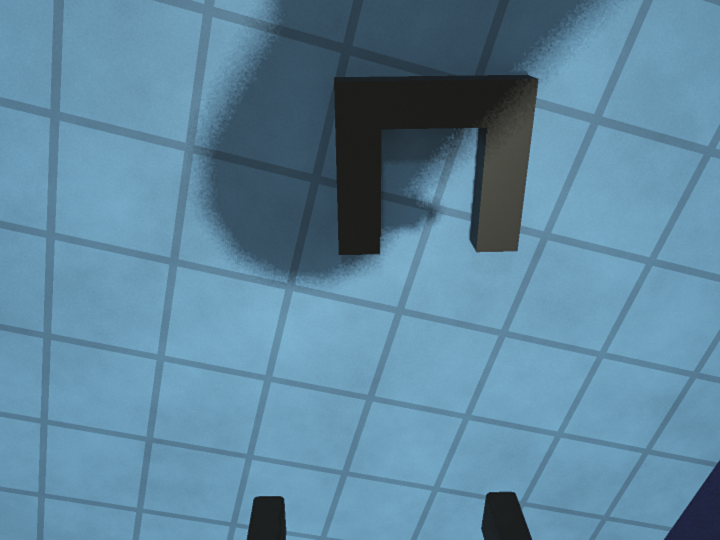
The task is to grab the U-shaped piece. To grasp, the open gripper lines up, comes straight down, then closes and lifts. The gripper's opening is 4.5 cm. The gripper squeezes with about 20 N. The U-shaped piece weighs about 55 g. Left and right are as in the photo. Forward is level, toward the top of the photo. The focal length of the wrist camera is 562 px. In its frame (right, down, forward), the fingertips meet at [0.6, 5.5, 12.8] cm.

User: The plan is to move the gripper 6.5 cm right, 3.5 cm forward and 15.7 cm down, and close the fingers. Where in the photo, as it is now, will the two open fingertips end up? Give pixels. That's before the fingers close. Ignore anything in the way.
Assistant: [453, 171] and [550, 171]

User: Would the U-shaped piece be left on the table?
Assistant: No.

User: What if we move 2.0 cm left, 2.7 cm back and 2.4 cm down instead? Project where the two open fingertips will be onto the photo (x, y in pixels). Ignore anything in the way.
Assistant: [226, 514] and [383, 511]

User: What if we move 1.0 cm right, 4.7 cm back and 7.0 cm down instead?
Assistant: [336, 447] and [455, 445]

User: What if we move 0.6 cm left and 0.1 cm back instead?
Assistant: [262, 517] and [458, 513]

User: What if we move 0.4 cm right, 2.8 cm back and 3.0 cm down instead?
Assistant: [313, 494] and [464, 491]
